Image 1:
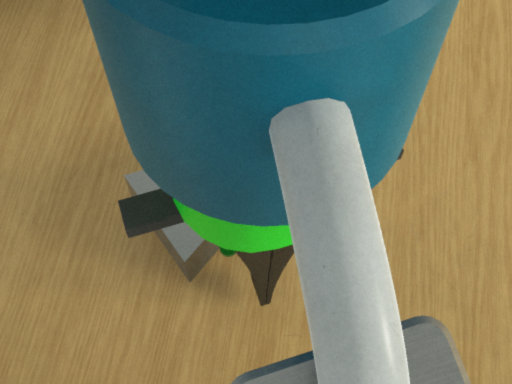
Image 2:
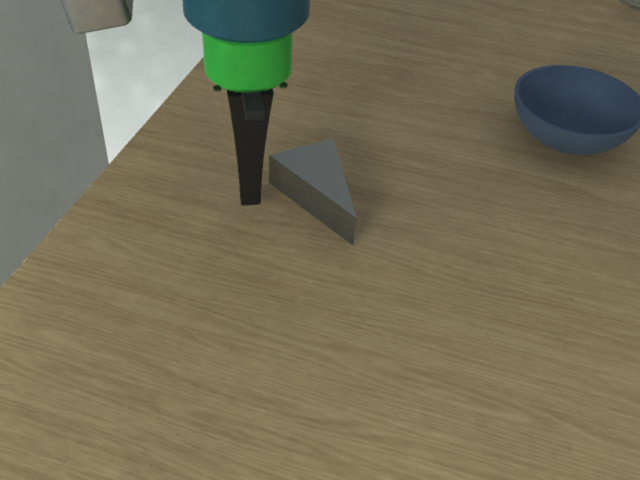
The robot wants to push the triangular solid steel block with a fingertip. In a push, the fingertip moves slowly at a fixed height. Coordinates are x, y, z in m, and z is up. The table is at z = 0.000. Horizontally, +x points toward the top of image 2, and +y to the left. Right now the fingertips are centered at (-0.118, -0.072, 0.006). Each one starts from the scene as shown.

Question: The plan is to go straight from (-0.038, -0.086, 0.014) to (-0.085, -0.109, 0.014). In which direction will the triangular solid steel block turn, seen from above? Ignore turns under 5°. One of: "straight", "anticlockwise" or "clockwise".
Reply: straight

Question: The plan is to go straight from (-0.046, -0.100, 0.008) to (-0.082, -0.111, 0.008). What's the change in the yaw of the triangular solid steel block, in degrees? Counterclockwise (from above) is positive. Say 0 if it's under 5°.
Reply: 0
